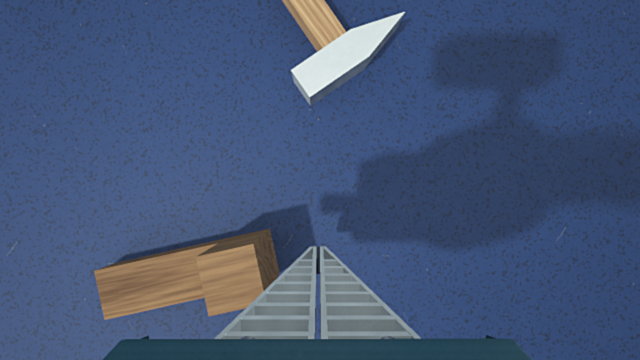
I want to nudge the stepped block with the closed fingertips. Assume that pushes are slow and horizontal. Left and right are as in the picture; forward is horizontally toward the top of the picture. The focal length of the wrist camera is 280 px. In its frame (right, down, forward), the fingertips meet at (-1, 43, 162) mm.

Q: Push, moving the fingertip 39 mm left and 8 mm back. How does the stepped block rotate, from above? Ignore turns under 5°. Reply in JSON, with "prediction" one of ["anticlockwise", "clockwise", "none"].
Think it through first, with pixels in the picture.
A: The push goes from (318, 253) to (251, 268).
In the picture, it goes mostly left.
The center of mass is at (206, 271). Projected to the push's height, it's at (195, 280).
The push's line passes through the center of mass.
Pushing left, through the center of mass, slides it with almost no turn.
Answer: {"prediction": "none"}

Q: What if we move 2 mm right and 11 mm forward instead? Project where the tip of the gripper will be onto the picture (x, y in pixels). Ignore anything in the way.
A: (322, 235)
